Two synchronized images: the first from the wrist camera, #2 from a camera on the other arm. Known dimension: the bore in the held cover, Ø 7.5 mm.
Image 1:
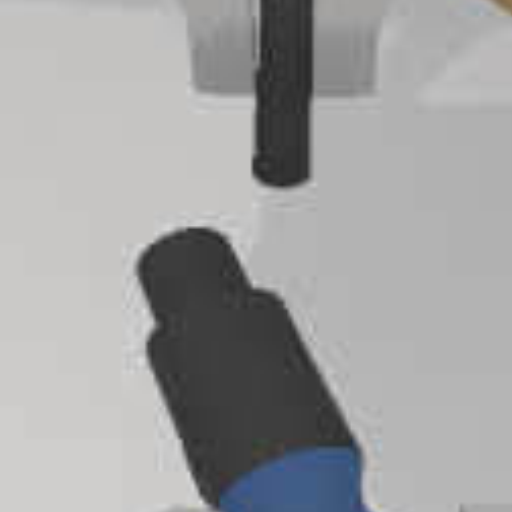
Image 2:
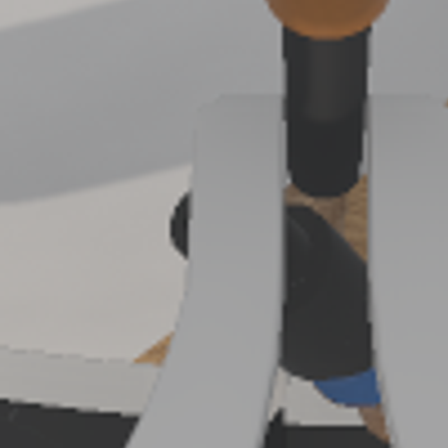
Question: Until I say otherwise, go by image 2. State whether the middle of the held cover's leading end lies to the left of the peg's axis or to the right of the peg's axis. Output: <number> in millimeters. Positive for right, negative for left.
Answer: -11

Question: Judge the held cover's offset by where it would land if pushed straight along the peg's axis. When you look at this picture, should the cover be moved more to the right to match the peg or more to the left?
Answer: right

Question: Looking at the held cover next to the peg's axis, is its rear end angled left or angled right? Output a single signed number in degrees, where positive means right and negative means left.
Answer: +22

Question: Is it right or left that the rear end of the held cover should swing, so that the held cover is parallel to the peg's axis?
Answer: Left

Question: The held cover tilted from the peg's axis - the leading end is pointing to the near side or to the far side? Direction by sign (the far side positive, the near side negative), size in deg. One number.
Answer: +8
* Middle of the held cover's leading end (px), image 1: (182, 258)
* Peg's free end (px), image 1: (281, 172)
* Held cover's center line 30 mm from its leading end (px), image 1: (284, 480)
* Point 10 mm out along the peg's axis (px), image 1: (280, 244)
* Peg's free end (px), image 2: (324, 167)
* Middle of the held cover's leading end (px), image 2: (217, 217)
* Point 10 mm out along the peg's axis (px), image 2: (323, 206)
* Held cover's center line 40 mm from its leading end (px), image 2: (362, 349)
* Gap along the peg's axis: 13 mm
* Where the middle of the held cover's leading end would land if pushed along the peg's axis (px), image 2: (210, 169)
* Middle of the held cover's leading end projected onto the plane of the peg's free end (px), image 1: (190, 167)
